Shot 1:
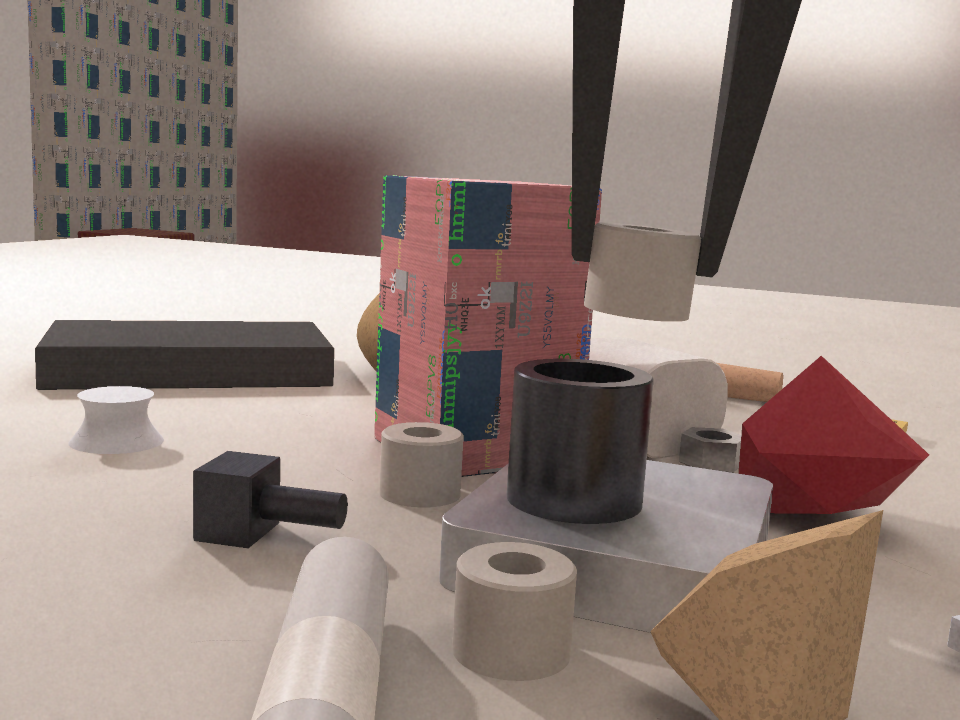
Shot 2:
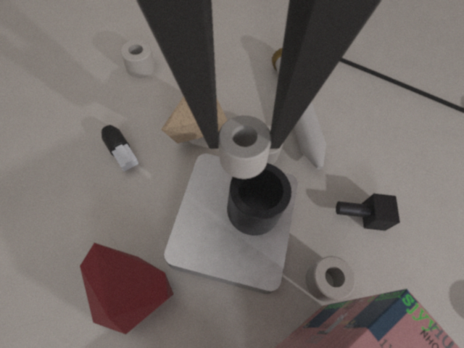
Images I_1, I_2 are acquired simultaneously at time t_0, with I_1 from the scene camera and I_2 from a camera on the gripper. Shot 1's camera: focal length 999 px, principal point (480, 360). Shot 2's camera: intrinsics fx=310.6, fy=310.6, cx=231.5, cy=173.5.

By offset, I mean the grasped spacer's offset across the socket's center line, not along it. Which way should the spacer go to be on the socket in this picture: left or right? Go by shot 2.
right
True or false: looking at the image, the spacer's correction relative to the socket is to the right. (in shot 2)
True
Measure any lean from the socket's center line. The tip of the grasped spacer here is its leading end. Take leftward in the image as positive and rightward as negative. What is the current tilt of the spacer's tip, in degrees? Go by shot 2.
-3°
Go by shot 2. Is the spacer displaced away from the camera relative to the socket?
Yes
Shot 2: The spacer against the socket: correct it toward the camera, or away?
toward the camera
